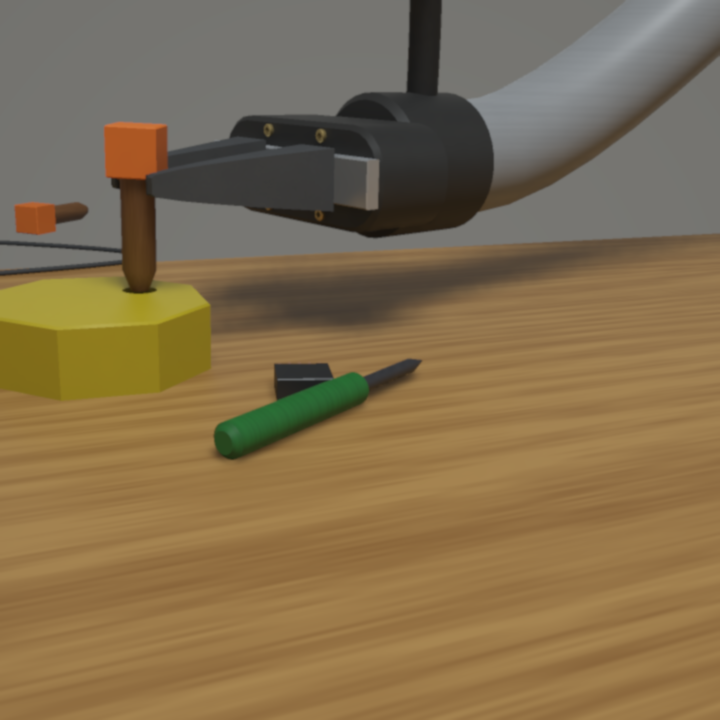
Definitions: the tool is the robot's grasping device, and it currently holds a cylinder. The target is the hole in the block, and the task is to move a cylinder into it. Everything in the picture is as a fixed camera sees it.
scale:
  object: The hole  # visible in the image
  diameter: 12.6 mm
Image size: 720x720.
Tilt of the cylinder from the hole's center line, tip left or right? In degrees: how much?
1° left
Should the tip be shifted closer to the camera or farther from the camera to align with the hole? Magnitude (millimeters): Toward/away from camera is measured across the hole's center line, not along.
0.0 mm
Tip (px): (139, 289)
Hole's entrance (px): (139, 290)
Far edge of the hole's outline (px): (139, 286)
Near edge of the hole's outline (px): (139, 293)
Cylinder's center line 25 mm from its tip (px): (138, 222)
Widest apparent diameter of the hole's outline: 35 px
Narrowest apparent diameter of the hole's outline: 7 px
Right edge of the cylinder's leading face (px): (149, 289)
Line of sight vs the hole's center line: 78°
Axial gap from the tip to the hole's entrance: 0.2 mm
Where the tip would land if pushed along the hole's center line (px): (139, 290)
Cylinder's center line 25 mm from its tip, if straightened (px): (137, 222)
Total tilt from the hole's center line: 1°
